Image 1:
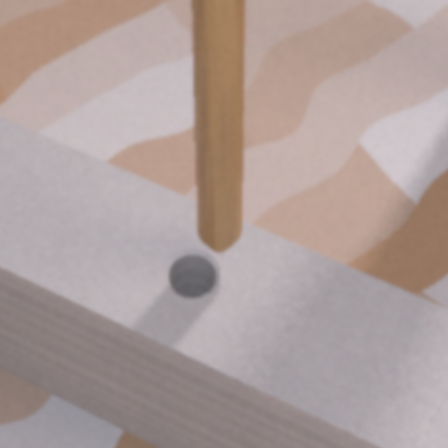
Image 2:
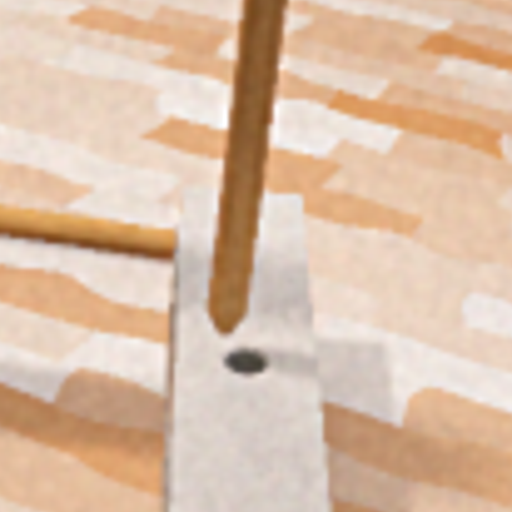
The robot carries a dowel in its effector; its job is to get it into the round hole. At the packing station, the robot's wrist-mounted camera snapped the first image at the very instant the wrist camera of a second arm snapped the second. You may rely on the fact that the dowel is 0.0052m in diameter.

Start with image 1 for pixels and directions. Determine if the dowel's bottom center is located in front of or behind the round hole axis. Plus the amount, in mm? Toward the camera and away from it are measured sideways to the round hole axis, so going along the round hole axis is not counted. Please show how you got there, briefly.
Image 1: bottom at (219, 244), round hole at (192, 273)
Image 2: bottom at (224, 330), round hole at (246, 360)
Let g be the gap along the axis, d the offset away from image 1's camera, and s the offset to the right in image 1
s ≈ 3.1 mm
In image 1 it looks 3.1 mm out along the axis: 0.53 g + 0.85 d - 0.02 s = 3.1
In image 2 it looks 3.4 mm out along the axis: 0.84 g - 0.28 d + 0.47 s = 3.4
Solving: g = 2.9 mm, d = 1.9 mm
Answer: behind, 1.9 mm
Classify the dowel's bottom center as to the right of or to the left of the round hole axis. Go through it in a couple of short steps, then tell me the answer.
Bottom at (219, 244), round hole at (192, 273)
Gap along the axis ≈ 3.0 mm
Pushed straight in, it lands at (219, 259)
Its miss has a component of 26.5 px to the right
Scale that way ≈ 8.62 px/mm
Offset = 26.5 / 8.62 = 3.1 mm
Answer: right
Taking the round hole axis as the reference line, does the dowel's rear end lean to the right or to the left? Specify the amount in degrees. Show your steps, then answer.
Bottom at (219, 244)
30 mm back along its center line: (218, 70)
If it were straight, that would be at (225, 70)
The difference has a component of 6.2 px to the left
At about 9.97 px/mm, that's 6.2 / 9.97 = 0.6 mm
Its rear end leans asin(0.6 / 30) = 1° that way, so its bottom points to the right
Answer: left, 1°
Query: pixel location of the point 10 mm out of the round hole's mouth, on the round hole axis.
(192, 222)
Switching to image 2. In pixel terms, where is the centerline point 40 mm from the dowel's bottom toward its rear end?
(259, 41)
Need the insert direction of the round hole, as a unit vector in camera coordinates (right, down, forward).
[-0.07, 0.83, 0.56]
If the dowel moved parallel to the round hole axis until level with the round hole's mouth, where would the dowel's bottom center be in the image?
(222, 350)
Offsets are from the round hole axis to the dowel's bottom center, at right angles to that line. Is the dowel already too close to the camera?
No
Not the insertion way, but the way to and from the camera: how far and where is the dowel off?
1.7 mm too far from the camera
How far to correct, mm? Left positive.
-3.2 mm
